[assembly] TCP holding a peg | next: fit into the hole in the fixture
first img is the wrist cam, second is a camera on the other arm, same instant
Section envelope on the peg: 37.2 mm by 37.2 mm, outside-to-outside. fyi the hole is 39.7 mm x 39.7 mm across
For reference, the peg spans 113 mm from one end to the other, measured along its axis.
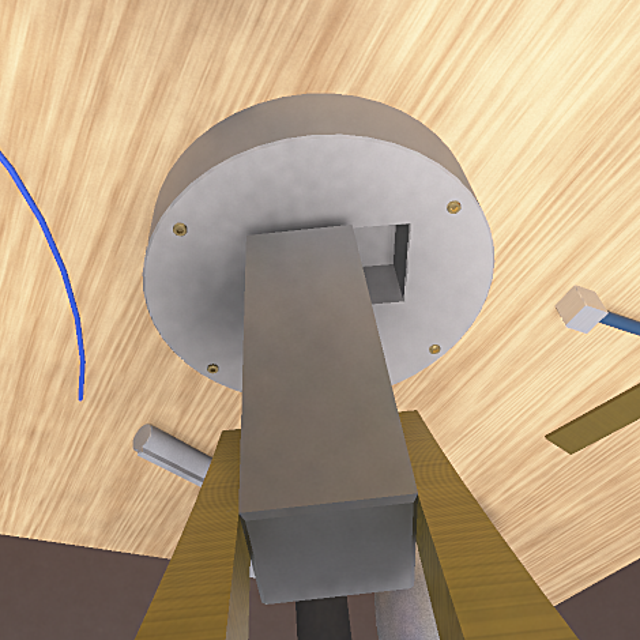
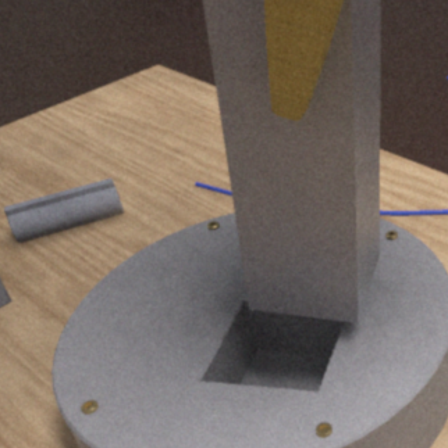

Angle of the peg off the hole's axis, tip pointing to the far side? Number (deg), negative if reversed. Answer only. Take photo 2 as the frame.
2
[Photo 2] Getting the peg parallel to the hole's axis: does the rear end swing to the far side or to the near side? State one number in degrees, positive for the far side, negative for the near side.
2
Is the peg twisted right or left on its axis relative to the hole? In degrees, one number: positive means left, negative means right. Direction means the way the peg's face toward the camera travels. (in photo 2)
-1
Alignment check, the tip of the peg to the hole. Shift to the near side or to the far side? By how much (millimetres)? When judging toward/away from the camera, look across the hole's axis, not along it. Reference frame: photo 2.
Near side, 14.8 mm
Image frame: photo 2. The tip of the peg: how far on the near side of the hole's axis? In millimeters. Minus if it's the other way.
-14.8
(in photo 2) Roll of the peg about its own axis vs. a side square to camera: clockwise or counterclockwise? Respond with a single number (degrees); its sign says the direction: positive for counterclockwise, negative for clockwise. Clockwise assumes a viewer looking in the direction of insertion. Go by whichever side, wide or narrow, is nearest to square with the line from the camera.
-17
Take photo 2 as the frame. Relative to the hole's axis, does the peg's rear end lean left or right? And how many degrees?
Right, 5°
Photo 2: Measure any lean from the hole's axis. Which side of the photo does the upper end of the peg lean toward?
The right.
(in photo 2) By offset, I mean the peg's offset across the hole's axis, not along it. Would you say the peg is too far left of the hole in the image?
No
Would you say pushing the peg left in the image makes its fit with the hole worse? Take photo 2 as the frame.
No
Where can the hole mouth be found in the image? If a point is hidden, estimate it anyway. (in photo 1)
[356, 269]
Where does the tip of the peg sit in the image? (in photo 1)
[303, 271]
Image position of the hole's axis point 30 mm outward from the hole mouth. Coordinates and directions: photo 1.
[367, 323]
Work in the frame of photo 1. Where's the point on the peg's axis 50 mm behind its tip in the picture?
[313, 364]
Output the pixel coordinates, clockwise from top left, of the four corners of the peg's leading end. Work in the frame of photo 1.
[250, 236], [348, 226], [352, 303], [262, 313]
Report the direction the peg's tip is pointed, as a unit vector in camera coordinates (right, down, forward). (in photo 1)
[-0.07, -0.60, 0.80]
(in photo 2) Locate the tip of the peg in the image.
[317, 283]
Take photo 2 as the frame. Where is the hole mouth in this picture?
[278, 342]
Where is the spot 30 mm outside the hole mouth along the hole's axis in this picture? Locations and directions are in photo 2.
[260, 273]
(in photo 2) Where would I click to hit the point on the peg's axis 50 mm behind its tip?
[309, 160]
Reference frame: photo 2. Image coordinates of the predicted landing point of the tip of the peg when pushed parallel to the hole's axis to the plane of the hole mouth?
[321, 303]
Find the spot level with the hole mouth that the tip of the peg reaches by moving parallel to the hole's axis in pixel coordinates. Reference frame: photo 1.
[301, 255]
